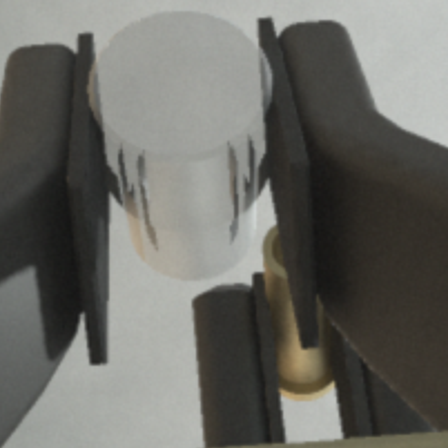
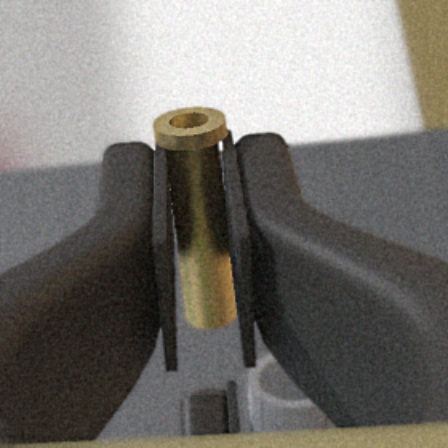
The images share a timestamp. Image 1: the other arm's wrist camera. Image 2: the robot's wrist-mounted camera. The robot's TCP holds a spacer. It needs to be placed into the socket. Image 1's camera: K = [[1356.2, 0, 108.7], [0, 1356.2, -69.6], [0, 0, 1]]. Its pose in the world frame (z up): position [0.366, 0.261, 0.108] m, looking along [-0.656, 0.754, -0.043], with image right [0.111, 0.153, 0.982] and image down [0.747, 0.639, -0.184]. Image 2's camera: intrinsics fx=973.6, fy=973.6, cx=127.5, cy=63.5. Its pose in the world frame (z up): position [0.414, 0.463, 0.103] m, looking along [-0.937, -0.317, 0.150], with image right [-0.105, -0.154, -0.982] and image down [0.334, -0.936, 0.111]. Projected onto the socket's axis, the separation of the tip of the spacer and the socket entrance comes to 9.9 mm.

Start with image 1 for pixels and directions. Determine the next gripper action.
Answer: Tilt the spacer's rear end 2.1° to the left, pivoting on its leading end. Move the spacer 10.1 mm to the left and 2.3 mm toward the viewer. Then guide it straight in.
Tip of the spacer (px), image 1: [296, 248]
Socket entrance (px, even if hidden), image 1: [192, 222]
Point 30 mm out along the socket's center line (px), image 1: [203, 352]
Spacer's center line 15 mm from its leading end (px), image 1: [299, 312]
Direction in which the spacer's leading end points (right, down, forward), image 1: [-0.13, -0.65, -0.75]
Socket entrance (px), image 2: [292, 378]
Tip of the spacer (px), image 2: [211, 314]
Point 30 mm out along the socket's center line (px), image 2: [283, 178]
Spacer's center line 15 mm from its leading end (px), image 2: [200, 215]
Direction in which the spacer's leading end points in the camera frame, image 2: [0.13, 0.94, 0.32]
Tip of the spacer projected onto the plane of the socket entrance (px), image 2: [216, 375]
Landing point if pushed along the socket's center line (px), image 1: [297, 200]
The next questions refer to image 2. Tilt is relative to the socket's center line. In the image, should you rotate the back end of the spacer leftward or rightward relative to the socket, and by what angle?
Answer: Rightward, 2.1°
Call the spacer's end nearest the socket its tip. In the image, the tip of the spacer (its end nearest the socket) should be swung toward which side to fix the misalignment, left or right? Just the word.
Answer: left
